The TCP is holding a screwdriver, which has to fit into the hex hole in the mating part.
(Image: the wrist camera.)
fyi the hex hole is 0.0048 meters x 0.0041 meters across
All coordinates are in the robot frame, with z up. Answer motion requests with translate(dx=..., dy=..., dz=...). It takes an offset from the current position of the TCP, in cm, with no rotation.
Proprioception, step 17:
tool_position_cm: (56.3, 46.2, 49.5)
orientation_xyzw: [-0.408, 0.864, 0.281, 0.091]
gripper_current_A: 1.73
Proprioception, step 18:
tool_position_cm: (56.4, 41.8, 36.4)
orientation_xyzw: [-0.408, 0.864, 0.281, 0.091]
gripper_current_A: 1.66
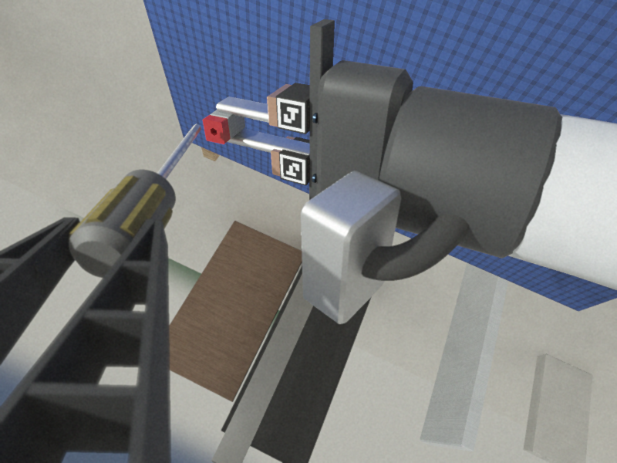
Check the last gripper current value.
1.66 A
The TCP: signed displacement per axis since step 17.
(0.1, -4.4, -13.1)
